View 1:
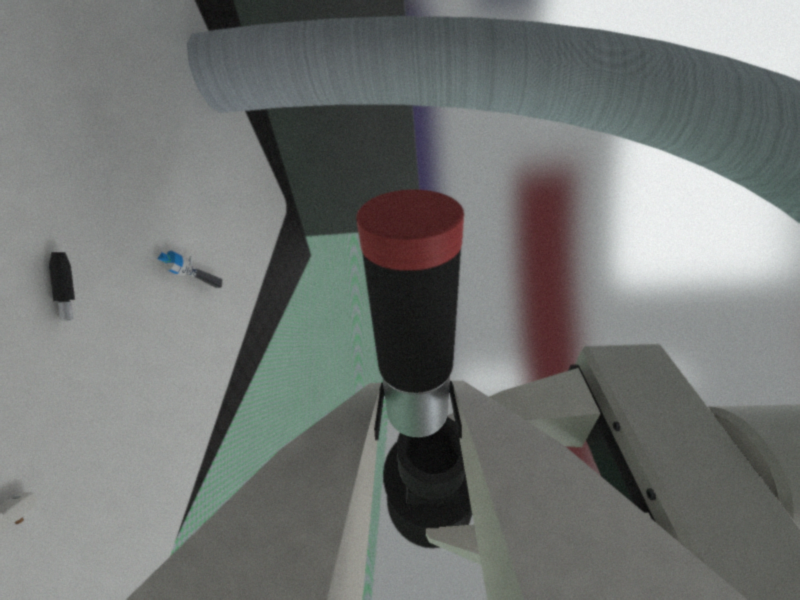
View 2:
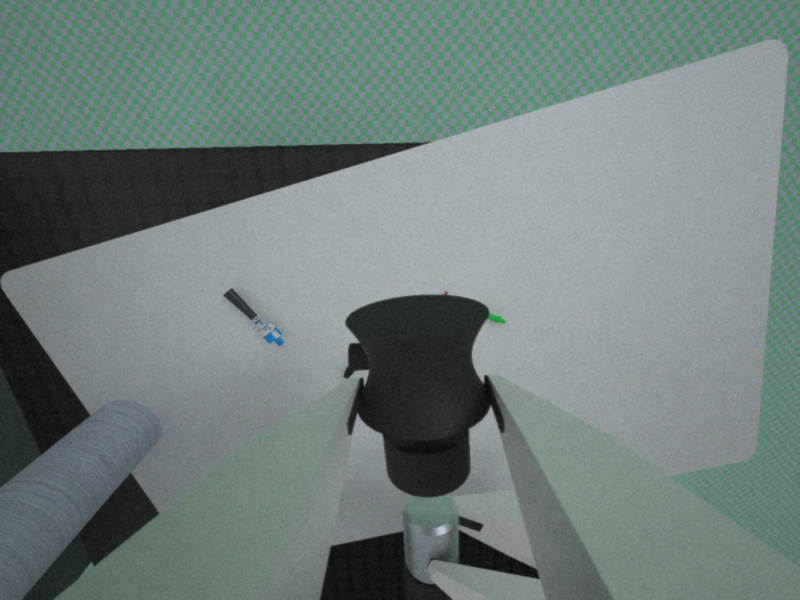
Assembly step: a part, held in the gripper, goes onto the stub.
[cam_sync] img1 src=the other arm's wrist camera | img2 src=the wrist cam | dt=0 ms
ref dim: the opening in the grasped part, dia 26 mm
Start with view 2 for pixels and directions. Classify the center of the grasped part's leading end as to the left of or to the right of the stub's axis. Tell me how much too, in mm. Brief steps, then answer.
Leading end at (428, 464), stub at (430, 507)
Gap along the axis ≈ 29.1 mm
Pushed straight on, it lands at (430, 519)
Its miss has a component of 0.5 px to the left
Scale that way ≈ 2.27 px/mm
Offset = 0.5 / 2.27 = 0.2 mm
Answer: Left, 0.2 mm
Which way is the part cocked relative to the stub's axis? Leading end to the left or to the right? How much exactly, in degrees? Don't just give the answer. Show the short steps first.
Leading end at (428, 464)
50 mm back along its center line: (419, 352)
If it were straight, that would be at (424, 352)
The difference has a component of 5.1 px to the left
At about 2.71 px/mm, that's 5.1 / 2.71 = 1.9 mm
Its rear end leans asin(1.9 / 50) = 2° that way, so its leading end points to the right
Answer: Right, 2°
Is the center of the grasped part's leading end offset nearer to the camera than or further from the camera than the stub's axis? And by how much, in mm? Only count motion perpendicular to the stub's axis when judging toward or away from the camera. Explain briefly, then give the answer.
View 2: leading end at (428, 464), stub at (430, 507)
View 1: leading end at (432, 445), stub at (417, 411)
Let g be the gap along the axis, d the offset away from view 2's camera, and s the offset to the right in view 2
s ≈ -0.2 mm
In view 2 it looks 15.0 mm out along the axis: 0.68 g + 0.73 d = 15.0
In view 1 it looks 6.6 mm across the axis (right is positive): -1.0 d + 0.01 s = 6.6
Solving: g = 29.1 mm, d = -6.6 mm
Answer: Nearer, 6.6 mm
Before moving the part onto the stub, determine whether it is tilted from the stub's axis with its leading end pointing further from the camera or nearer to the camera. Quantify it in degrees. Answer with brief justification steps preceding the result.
If it were straight, the part would be seen about 48° from end-on
It's seen about 49° from end-on
Its rear end leans 49 - 48 = 1° further from the camera, so its leading end points nearer to the camera
Answer: Nearer, 1°
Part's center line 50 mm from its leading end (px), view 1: (430, 487)
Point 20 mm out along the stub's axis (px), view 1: (418, 436)
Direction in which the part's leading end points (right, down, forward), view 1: [-0.03, -0.74, -0.67]
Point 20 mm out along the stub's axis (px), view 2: (428, 470)
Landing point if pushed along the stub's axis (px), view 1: (433, 410)
